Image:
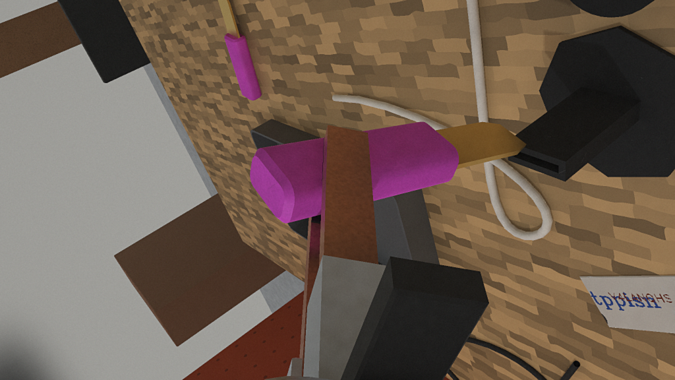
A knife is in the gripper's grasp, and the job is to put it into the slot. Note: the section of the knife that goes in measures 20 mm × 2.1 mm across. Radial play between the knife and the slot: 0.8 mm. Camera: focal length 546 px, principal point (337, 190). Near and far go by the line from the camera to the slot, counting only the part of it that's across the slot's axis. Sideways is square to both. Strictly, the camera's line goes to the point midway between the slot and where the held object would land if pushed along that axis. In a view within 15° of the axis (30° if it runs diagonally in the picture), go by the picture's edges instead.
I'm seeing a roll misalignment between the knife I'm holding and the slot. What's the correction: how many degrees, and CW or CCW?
16.9° CCW

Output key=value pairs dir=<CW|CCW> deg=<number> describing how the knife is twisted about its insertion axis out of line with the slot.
dir=CW deg=16.9

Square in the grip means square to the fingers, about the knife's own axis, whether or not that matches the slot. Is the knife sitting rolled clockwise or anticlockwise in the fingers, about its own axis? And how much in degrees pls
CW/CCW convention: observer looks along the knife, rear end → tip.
0.0°

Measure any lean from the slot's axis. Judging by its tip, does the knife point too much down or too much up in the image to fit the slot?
down

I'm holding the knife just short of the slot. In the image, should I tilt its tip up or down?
Up

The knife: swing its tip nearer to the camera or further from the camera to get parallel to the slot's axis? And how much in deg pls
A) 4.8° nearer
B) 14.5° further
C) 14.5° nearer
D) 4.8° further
C

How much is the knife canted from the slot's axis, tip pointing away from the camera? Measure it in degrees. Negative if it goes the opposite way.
+14.5

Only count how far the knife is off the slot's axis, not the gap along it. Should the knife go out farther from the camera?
Yes

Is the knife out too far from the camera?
No
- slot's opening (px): (535, 160)
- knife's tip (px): (512, 135)
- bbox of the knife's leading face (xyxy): [499, 124, 526, 146]
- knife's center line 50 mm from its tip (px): (420, 154)
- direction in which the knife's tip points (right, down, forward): [0.81, -0.19, 0.55]
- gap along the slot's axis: 7.5 mm
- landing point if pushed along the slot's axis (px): (524, 126)
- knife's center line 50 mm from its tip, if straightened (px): (423, 200)
